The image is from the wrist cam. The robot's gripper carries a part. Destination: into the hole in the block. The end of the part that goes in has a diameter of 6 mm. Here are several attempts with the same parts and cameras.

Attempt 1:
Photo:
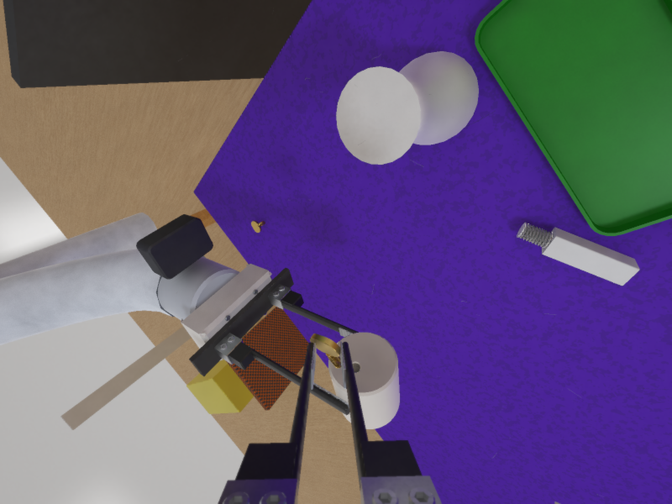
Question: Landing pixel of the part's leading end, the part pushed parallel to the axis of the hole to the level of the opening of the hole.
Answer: [341, 375]

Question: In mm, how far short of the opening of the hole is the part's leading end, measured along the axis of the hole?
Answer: 12.8 mm

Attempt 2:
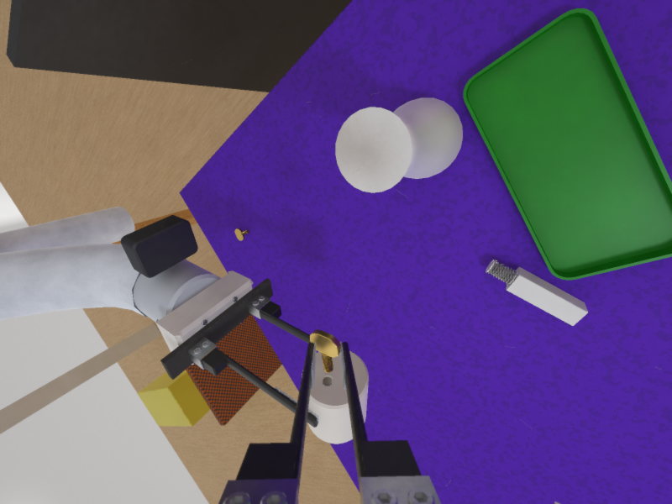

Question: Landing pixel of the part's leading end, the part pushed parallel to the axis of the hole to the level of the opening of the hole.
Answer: [329, 391]

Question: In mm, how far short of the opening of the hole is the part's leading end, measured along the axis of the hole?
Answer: 24.9 mm
